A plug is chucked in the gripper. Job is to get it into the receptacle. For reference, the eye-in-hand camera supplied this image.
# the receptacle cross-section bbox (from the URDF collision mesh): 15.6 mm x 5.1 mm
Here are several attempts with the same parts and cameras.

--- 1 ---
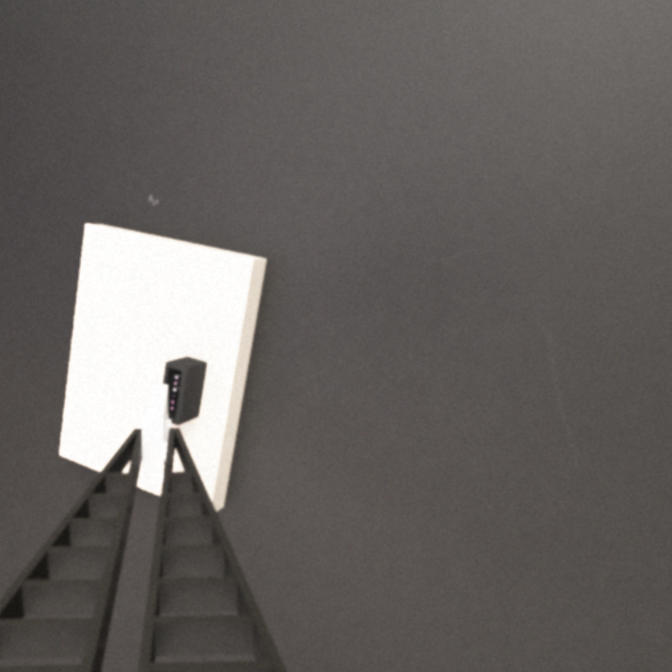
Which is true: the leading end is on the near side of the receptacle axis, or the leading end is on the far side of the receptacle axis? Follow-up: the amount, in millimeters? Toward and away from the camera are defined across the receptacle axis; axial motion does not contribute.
3.0 mm to the near side
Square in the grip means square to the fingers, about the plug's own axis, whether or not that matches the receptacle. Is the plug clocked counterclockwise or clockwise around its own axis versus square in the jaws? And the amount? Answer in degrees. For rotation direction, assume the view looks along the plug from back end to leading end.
1 degree clockwise
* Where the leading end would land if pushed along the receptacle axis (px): [182, 401]

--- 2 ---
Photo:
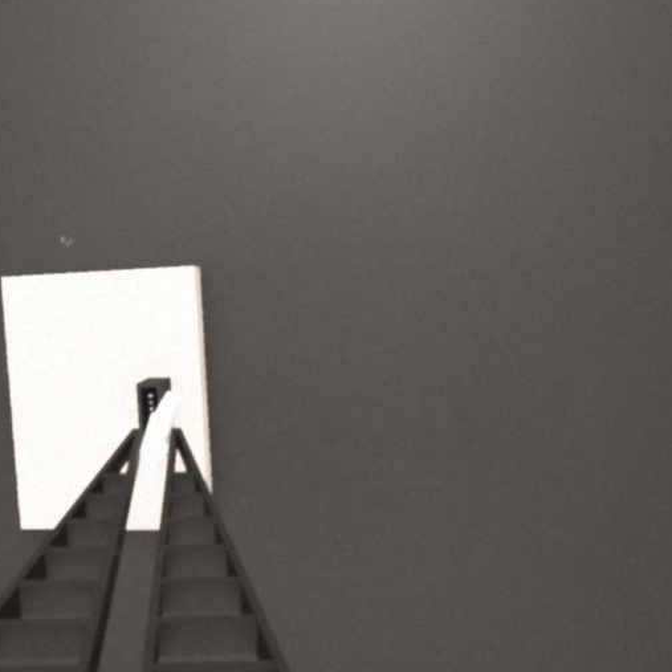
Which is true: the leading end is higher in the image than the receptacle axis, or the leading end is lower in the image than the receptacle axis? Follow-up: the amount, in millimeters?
0.6 mm higher
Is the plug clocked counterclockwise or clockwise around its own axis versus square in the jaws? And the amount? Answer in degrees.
18 degrees clockwise
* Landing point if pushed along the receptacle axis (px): [174, 411]
